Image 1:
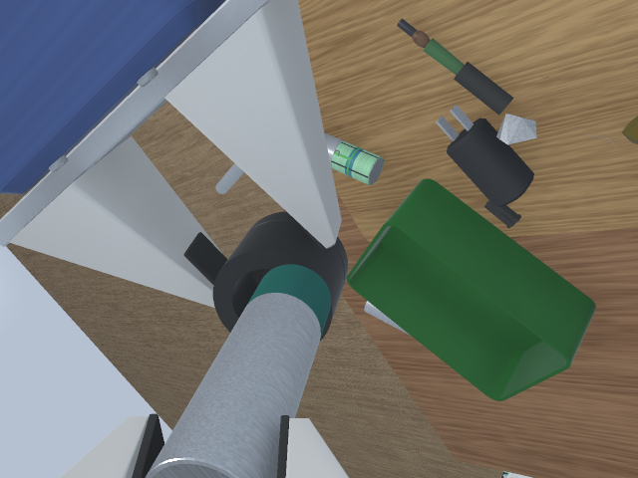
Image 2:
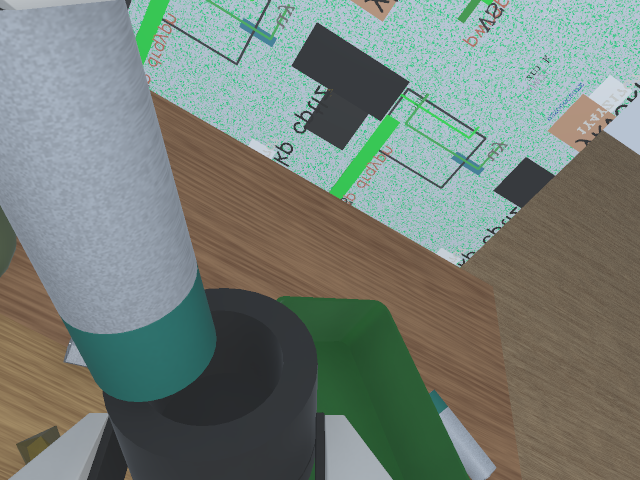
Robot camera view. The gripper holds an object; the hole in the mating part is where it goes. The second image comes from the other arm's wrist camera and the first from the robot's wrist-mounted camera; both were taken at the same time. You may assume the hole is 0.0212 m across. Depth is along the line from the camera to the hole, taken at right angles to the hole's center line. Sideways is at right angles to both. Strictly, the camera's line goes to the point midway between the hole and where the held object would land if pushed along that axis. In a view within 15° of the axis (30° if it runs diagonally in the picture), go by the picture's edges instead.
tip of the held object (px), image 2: [154, 349]

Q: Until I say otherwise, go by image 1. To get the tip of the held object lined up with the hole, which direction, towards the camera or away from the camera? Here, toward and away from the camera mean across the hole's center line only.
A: away
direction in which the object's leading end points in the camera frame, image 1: [0.18, -0.38, 0.91]
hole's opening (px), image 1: [271, 305]
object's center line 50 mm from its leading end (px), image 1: [231, 437]

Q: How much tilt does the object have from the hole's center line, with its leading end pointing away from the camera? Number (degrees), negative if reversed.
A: 5

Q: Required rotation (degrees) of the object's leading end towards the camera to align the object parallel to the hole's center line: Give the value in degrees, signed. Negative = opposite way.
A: 5
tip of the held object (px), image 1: [294, 297]
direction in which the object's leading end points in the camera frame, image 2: [0.06, 0.74, 0.67]
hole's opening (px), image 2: [212, 363]
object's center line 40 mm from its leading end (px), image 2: [59, 108]
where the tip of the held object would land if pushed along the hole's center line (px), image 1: [297, 292]
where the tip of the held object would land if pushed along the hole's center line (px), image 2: [157, 359]

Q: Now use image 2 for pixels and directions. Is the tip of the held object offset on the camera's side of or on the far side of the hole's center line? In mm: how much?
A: far side, 3.2 mm

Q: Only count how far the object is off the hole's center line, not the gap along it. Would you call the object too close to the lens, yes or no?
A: No
